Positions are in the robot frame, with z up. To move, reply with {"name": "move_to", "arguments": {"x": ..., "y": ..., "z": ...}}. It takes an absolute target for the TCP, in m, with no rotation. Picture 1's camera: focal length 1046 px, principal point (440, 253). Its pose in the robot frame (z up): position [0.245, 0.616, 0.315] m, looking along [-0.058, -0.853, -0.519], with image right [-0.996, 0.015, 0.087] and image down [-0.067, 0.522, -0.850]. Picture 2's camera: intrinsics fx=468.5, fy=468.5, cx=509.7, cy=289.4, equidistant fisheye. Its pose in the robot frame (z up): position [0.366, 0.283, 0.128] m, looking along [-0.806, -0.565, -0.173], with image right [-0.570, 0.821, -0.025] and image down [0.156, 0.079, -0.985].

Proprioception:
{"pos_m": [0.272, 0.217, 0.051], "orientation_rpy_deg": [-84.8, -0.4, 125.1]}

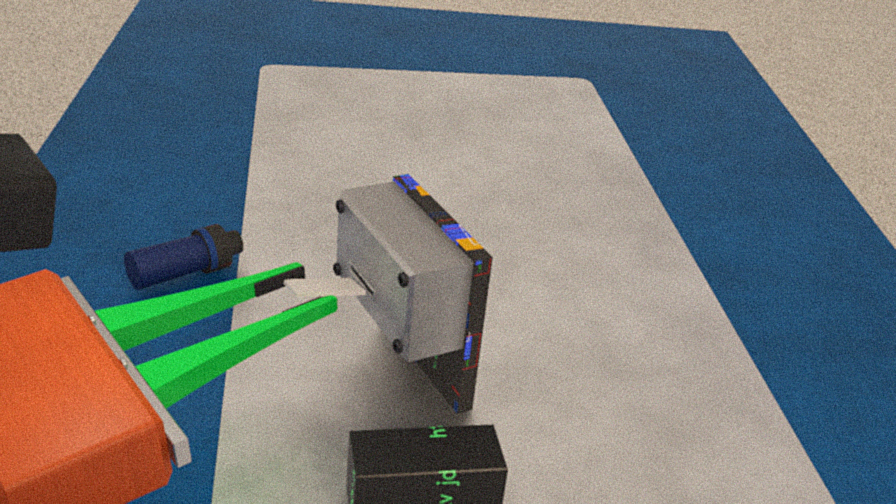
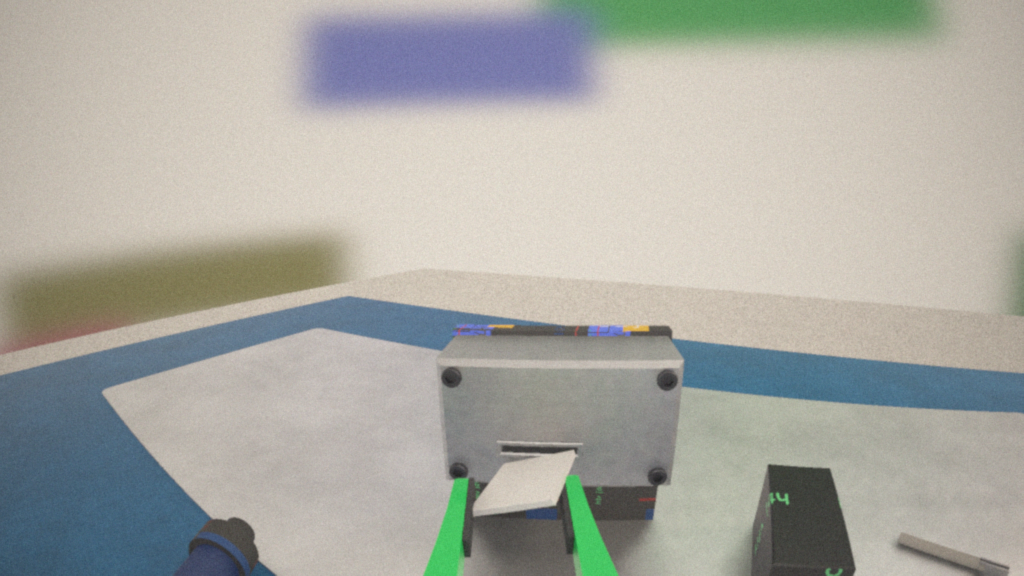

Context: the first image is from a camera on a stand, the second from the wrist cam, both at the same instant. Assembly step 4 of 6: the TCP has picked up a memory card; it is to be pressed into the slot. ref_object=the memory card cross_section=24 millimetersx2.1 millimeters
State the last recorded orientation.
[-84.8, -0.4, 125.1]
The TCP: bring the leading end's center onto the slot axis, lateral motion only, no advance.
{"name": "move_to", "arguments": {"x": 0.272, "y": 0.217, "z": 0.053}}
